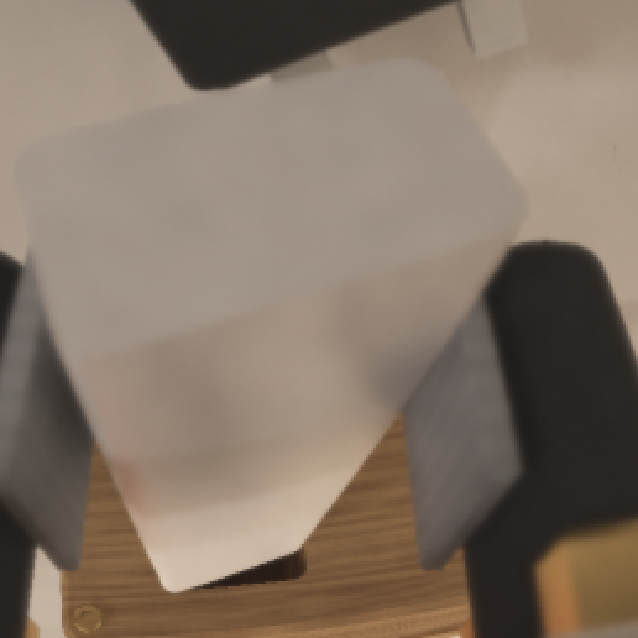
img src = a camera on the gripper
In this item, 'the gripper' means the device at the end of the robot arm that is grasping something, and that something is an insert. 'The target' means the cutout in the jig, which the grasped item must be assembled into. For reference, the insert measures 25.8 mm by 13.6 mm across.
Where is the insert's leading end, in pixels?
(223, 537)
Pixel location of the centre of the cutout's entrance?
(233, 548)
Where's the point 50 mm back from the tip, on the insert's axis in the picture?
(235, 459)
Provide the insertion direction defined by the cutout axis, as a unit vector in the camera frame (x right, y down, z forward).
[-0.04, 0.62, 0.79]
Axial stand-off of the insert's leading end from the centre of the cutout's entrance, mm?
Unclear when looking along the axis: about 4 to 19 mm. A side view would settle it.
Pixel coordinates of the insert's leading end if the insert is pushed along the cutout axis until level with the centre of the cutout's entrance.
(222, 552)
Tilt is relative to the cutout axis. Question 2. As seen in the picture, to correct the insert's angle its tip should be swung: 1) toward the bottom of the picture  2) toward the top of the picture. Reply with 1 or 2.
1
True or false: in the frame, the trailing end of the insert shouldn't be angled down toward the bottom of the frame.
True
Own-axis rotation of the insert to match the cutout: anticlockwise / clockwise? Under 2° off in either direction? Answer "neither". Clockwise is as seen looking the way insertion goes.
Clockwise
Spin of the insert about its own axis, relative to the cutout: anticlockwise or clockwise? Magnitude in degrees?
Anticlockwise, 14°
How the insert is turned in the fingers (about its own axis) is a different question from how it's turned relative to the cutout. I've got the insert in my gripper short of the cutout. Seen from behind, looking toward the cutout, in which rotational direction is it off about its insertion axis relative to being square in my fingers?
Counter-clockwise
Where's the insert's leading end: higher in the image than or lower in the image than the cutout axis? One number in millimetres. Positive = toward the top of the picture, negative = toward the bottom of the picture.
-1
